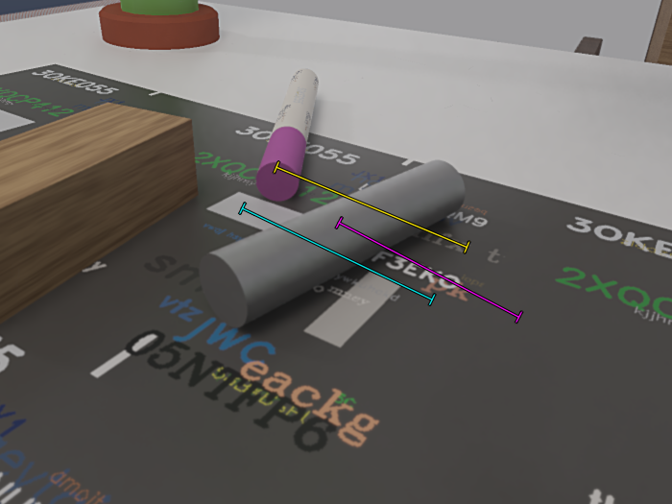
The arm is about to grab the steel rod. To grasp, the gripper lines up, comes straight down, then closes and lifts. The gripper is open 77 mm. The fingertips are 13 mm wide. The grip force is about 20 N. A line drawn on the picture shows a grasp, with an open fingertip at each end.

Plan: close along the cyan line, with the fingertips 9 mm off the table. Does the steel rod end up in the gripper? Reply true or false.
true
